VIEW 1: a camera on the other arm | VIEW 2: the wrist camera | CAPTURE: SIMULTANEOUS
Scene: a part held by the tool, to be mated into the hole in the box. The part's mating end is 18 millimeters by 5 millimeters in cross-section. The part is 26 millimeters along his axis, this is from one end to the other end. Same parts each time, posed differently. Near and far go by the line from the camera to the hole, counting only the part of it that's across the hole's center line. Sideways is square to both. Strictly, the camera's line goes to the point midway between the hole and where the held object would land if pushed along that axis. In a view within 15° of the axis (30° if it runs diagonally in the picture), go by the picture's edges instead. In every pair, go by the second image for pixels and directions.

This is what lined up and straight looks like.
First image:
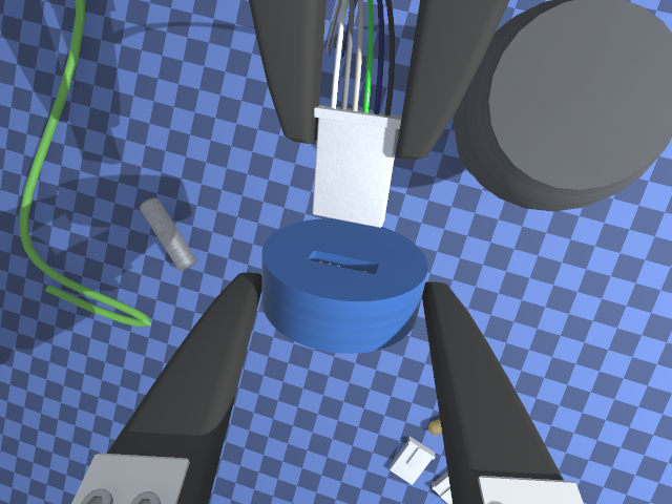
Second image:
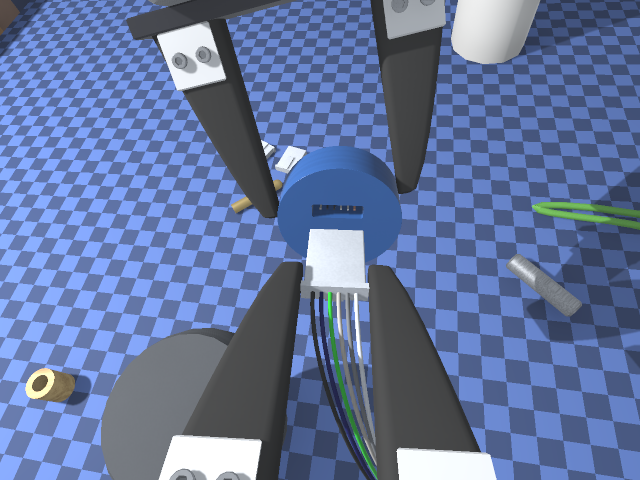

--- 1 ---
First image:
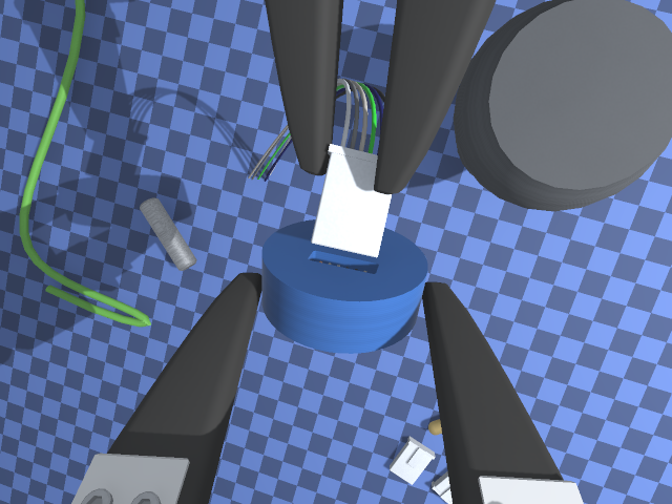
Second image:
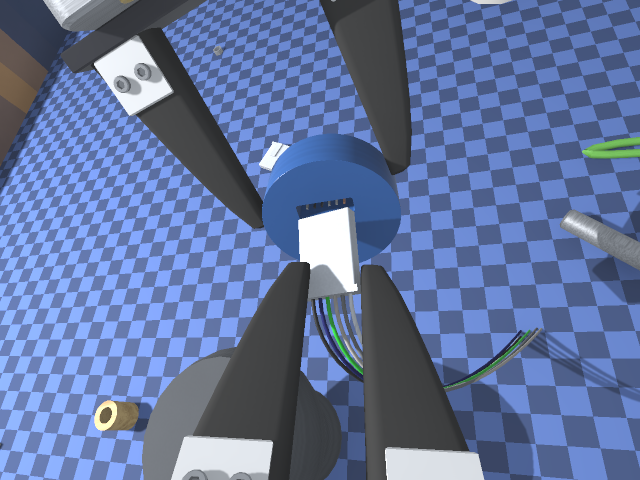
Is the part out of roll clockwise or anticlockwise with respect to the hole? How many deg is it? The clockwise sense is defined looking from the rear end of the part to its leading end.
15.4° anticlockwise
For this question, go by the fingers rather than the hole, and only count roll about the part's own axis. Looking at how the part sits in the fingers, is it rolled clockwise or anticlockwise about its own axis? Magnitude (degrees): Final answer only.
26.9° anticlockwise
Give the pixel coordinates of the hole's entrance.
(325, 208)
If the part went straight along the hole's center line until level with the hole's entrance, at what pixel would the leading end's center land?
(326, 208)
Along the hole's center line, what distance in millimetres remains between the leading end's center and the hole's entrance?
3.5 mm

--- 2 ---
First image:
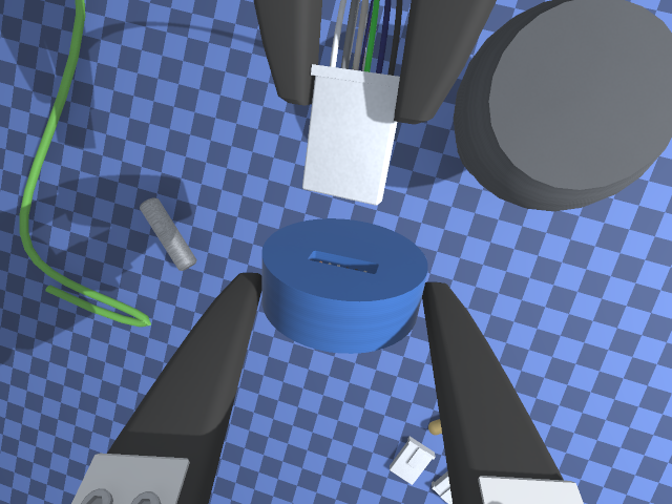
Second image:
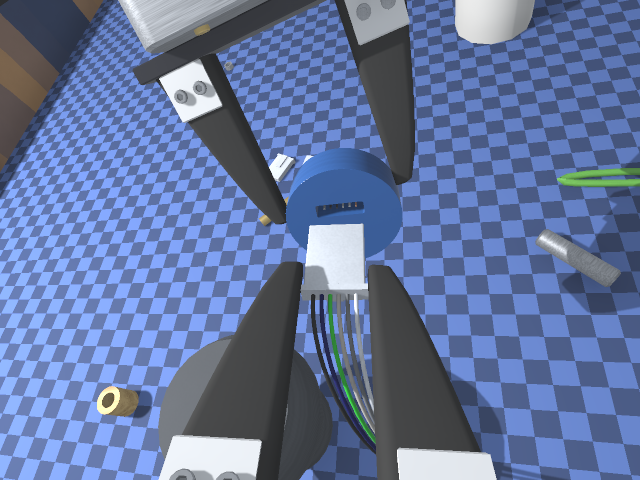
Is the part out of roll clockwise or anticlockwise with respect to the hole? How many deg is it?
3.9° clockwise
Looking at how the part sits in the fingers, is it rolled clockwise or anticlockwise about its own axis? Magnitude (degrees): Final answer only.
5.7° anticlockwise
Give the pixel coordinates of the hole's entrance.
(339, 209)
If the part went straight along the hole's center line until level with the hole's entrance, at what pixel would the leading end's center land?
(338, 192)
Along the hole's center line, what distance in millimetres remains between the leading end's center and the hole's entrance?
21.7 mm

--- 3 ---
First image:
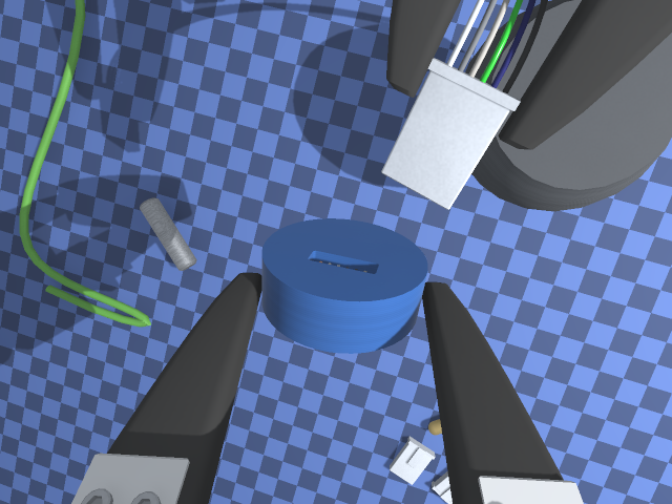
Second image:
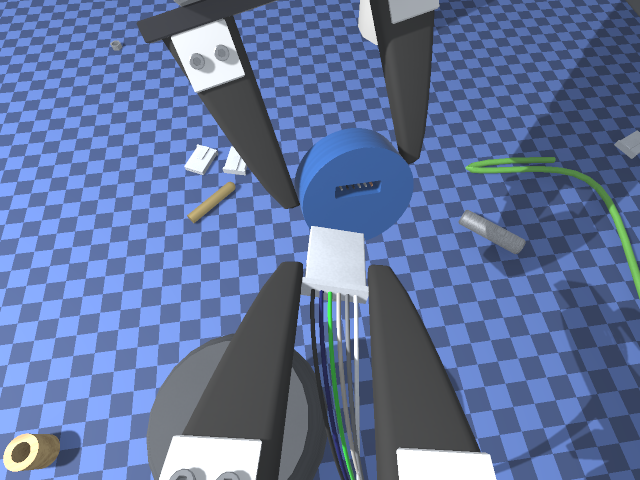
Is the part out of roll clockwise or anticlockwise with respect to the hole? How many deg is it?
8.6° clockwise
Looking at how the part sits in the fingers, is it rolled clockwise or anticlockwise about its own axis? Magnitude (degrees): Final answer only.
8.6° clockwise
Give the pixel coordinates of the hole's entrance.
(358, 189)
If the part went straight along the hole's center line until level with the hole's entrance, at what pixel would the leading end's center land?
(319, 195)
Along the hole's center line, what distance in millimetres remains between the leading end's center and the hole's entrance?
23.5 mm
